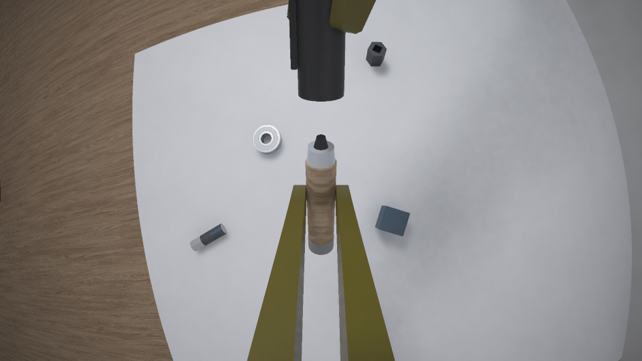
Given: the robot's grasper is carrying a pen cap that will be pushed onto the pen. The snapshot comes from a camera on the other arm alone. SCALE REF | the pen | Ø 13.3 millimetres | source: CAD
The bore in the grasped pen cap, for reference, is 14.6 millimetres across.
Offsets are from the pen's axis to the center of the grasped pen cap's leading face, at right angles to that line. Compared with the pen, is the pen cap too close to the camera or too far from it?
Too close

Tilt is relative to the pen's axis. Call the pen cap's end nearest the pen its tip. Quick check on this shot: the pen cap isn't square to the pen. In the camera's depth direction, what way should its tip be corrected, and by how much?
Away from the camera, 4°

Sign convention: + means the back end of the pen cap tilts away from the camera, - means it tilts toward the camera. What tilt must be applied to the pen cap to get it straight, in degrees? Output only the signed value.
-4
